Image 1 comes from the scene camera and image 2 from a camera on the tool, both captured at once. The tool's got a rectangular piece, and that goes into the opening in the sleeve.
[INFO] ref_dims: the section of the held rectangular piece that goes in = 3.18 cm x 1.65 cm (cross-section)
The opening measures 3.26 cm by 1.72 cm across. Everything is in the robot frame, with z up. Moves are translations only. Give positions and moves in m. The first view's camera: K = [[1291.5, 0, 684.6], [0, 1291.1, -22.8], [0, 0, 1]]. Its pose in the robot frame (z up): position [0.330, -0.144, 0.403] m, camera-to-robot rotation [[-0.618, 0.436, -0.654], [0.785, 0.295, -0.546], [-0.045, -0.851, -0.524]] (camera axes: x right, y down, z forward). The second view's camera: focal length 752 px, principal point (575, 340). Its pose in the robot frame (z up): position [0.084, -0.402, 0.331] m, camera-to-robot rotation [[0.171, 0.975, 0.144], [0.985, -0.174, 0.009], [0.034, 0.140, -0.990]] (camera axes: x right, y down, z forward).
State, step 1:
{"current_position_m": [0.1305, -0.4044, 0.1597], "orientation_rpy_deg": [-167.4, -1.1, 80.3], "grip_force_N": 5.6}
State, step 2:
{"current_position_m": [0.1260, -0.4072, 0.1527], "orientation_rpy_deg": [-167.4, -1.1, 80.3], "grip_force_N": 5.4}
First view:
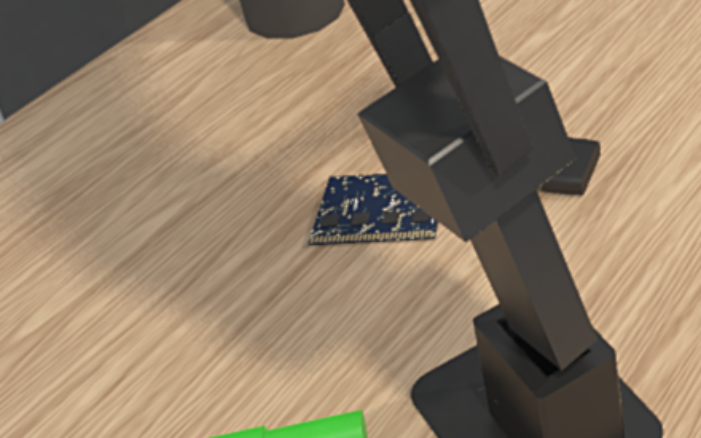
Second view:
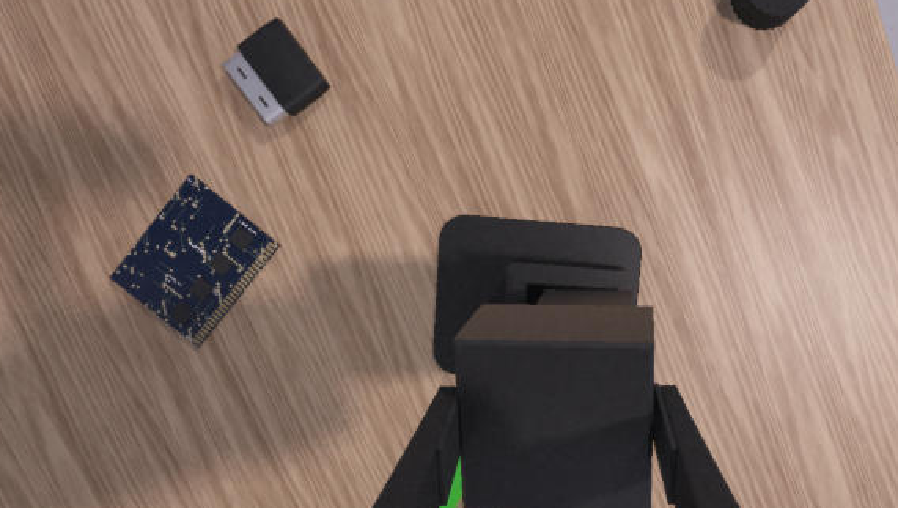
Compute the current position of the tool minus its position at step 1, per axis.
[-0.0045, -0.0028, -0.0070]
